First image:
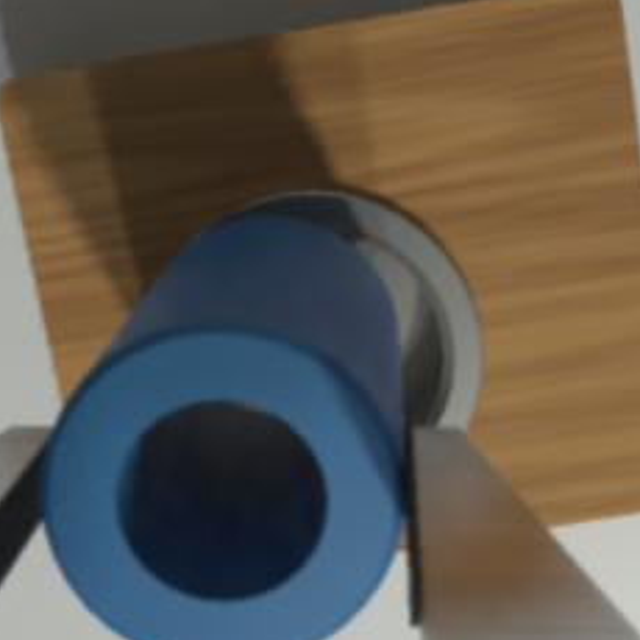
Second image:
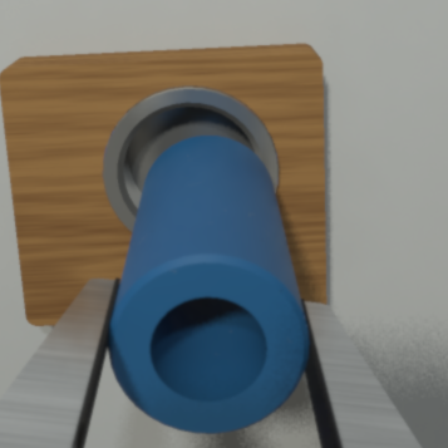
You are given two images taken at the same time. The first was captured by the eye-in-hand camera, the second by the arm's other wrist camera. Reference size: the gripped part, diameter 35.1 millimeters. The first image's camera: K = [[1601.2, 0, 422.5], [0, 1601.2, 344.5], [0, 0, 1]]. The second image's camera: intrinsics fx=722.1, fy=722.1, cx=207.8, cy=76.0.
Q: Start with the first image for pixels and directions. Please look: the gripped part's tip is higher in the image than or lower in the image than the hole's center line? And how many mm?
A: higher, 4.1 mm
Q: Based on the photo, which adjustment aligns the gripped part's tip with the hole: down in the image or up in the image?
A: down
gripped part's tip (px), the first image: (272, 342)
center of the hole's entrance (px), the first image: (313, 361)
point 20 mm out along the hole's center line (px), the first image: (307, 397)
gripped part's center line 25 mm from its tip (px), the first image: (257, 387)
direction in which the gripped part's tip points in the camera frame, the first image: [-0.02, -0.22, 0.97]
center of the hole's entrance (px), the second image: (190, 173)
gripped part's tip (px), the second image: (208, 198)
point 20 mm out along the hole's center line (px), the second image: (188, 201)
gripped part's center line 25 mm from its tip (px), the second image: (208, 239)
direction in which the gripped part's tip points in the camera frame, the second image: [0.00, -0.22, 0.98]
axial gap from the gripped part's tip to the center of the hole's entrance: 6.2 mm
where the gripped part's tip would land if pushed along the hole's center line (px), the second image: (208, 189)
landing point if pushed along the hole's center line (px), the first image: (275, 332)
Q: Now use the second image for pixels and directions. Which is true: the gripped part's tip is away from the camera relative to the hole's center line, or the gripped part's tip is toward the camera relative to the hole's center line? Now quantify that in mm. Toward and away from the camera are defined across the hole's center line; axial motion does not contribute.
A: away, 4.5 mm
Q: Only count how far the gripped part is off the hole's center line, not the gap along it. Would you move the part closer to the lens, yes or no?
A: Yes
